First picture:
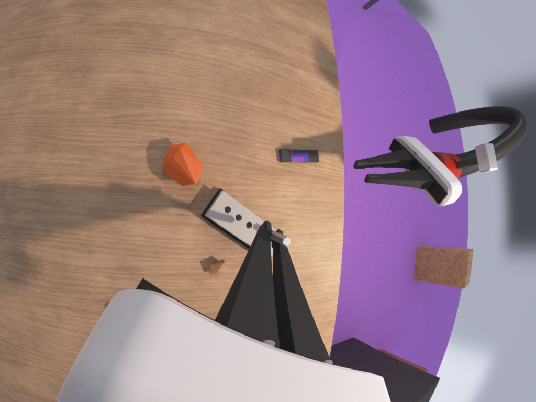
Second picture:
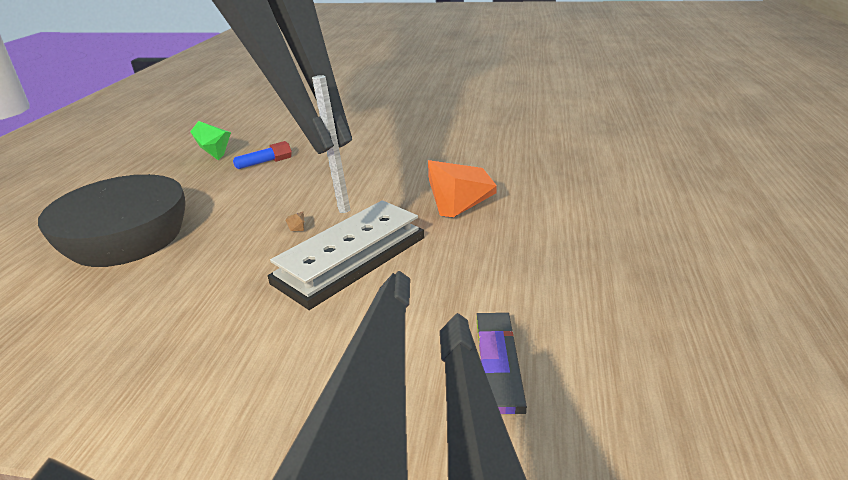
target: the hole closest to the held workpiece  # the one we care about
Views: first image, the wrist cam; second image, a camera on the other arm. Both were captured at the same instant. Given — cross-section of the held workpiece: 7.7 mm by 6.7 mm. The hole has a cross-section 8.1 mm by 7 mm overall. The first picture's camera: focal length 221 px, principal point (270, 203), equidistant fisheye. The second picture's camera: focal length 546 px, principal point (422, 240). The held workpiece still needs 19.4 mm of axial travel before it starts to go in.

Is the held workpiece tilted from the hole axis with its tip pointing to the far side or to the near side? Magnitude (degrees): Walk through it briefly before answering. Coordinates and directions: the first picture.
If it were straight, the held workpiece would be seen about 22° from end-on
It's seen about 19° from end-on
Its tail end leans 22 - 19 = 3° to the near side, so its tip points to the far side
=> 3° to the far side

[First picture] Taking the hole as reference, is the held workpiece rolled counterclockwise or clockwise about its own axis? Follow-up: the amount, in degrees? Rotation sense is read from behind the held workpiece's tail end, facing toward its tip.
Can't tell exactly from this view: somewhere between 16° clockwise and 13° counterclockwise. A closer look or another angle would help.

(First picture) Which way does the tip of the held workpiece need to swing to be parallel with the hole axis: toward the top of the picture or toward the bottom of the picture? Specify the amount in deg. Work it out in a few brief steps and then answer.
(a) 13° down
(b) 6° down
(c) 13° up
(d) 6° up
Tip at (256, 226)
50 mm back along its center line: (273, 235)
If it were straight, that would be at (277, 229)
The difference has a component of 6.0 px toward the bottom of the picture
At about 1.19 px/mm, that's 6.0 / 1.19 = 5.0 mm
Its tail end leans asin(5.0 / 50) = 6° that way, so its tip points toward the top of the picture
=> b

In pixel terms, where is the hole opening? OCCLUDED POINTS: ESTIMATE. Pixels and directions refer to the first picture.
(249, 225)

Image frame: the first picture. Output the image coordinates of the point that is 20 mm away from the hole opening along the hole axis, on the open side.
(255, 226)

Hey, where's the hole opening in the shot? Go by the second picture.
(348, 237)

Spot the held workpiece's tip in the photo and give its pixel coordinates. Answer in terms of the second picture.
(344, 210)

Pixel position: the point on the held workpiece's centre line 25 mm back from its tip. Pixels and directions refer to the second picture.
(336, 171)

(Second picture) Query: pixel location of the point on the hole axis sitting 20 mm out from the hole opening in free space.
(345, 209)

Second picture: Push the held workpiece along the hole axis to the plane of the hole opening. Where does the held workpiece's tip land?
(348, 238)

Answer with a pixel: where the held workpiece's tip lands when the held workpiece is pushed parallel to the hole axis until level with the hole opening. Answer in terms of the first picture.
(249, 225)
